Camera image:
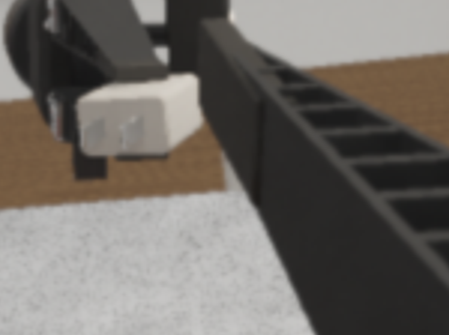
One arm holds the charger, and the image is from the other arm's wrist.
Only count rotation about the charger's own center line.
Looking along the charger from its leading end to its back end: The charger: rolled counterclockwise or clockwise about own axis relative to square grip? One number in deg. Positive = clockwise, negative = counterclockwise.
-6
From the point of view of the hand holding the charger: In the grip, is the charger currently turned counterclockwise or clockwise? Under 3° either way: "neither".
Clockwise
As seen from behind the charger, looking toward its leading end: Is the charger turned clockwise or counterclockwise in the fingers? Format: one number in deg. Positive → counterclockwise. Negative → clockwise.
-6
